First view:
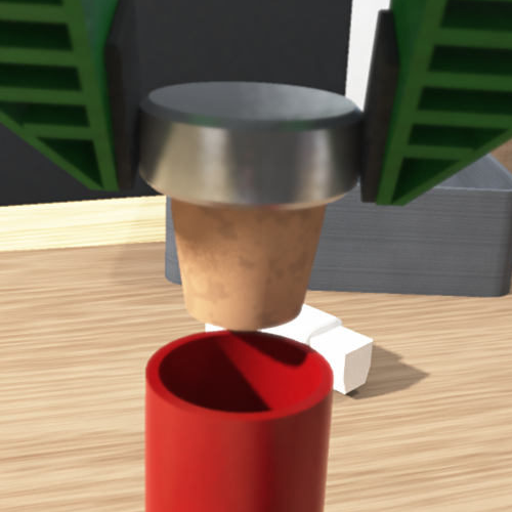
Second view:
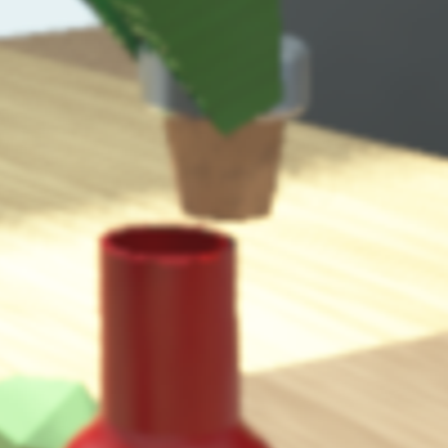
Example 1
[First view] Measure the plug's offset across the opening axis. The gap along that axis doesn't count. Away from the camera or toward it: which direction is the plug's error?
Away from the camera.
